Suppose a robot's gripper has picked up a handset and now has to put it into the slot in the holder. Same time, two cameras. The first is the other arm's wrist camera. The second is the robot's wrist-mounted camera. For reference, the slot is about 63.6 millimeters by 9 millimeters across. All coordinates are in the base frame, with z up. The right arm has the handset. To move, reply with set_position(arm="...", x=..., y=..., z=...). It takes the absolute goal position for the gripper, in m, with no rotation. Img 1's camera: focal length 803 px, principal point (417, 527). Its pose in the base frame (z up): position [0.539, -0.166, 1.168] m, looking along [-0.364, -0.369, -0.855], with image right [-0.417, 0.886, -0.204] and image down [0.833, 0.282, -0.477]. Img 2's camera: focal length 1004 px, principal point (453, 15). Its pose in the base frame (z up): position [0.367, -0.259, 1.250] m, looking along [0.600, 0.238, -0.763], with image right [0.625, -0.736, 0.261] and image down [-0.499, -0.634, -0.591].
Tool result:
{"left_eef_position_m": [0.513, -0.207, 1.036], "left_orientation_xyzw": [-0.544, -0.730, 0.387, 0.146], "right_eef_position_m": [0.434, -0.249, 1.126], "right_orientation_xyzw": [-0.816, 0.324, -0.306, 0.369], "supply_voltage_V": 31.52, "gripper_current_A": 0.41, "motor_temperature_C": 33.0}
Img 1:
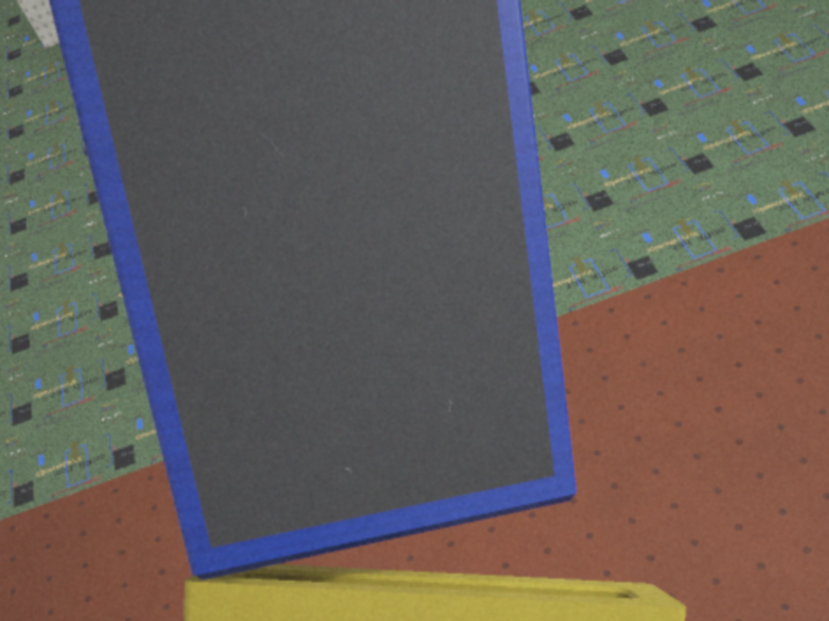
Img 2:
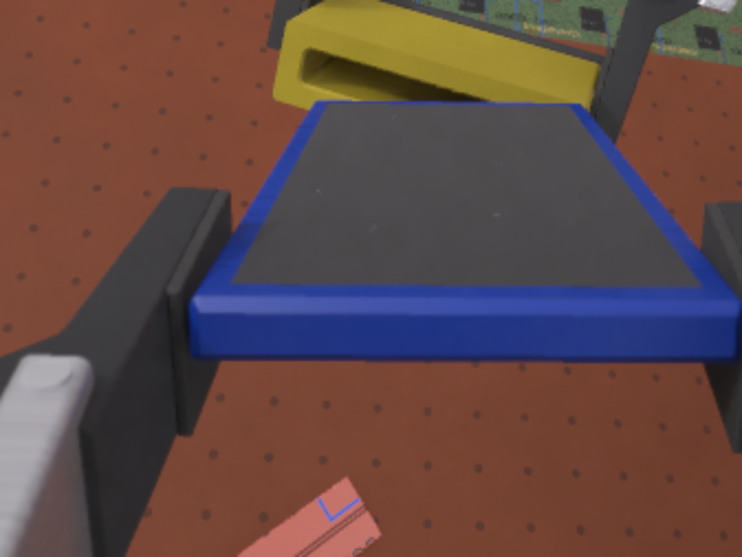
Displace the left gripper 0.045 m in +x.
set_position(arm="left", x=0.558, y=-0.207, z=1.036)
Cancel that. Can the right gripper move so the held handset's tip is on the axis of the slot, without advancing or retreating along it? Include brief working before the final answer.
Now at [0.434, -0.249, 1.126]
Move by [-0.003, 0.006, -0.002]
x: 0.434 - 0.003 = 0.431
y: -0.249 + 0.006 = -0.243
z: 1.126 - 0.002 = 1.124
So: set_position(arm="right", x=0.431, y=-0.243, z=1.124)
